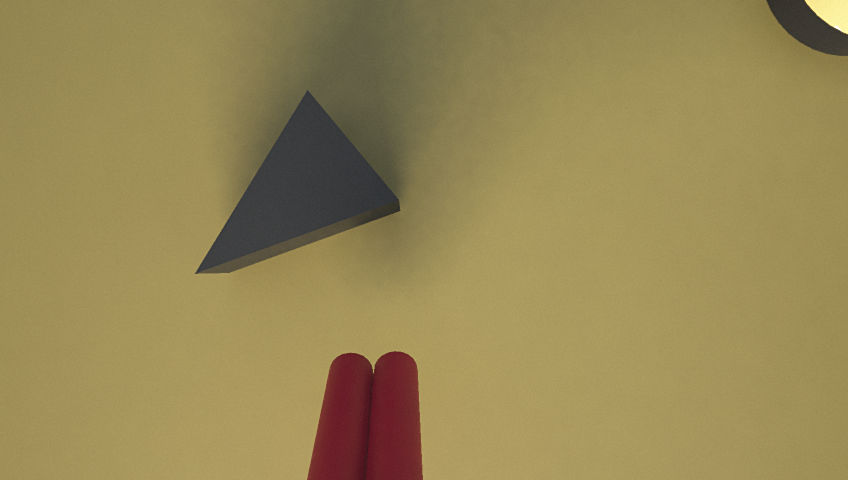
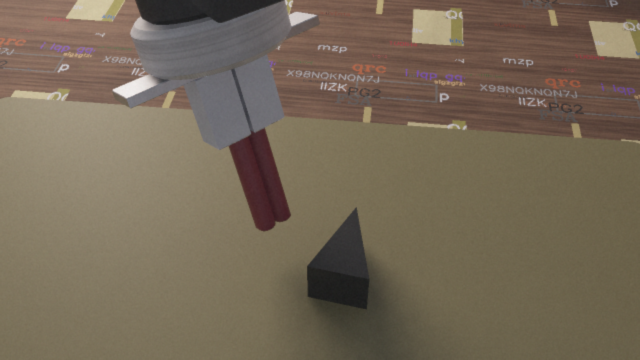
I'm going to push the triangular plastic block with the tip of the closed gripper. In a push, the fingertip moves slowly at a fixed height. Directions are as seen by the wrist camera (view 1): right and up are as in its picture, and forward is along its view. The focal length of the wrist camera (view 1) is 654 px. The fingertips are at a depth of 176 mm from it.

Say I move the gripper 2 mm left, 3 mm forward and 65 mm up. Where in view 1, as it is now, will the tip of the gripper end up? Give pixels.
(368, 136)

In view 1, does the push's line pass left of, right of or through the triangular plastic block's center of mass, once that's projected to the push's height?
Right of it

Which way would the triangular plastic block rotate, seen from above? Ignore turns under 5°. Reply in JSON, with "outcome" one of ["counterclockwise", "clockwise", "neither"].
{"outcome": "counterclockwise"}
